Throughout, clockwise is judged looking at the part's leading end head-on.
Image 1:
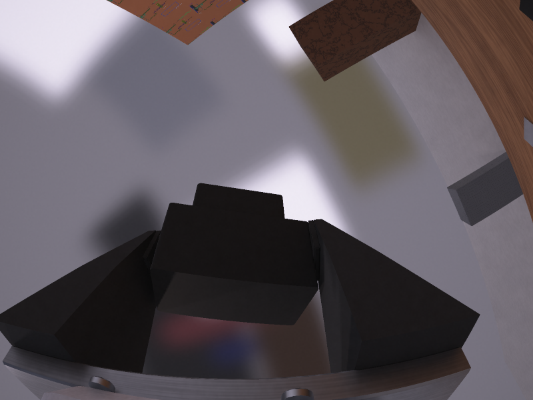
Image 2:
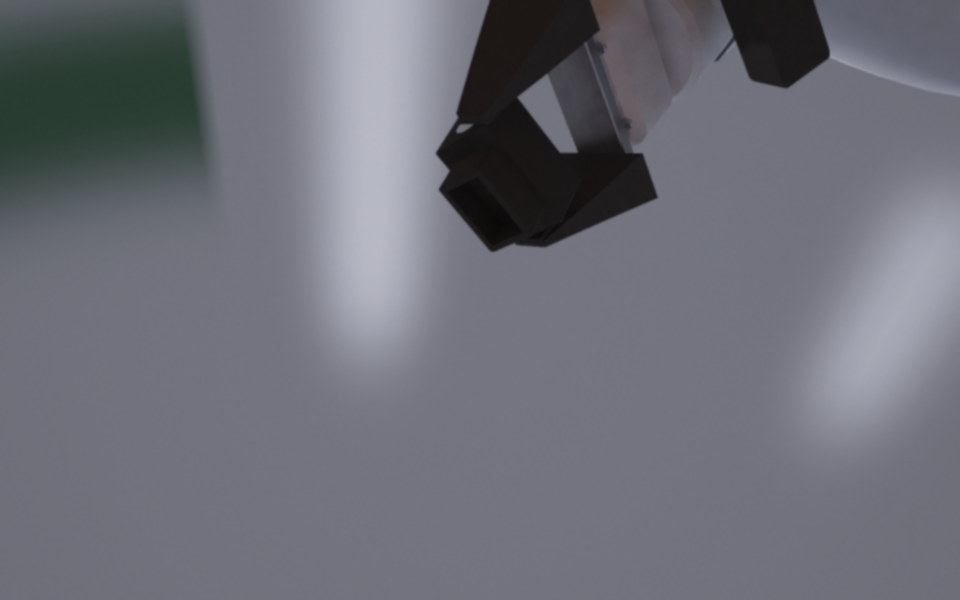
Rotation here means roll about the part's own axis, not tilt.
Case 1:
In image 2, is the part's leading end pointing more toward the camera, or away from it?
toward
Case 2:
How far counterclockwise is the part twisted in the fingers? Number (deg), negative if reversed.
17
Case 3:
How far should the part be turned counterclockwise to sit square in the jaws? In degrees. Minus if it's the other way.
-17
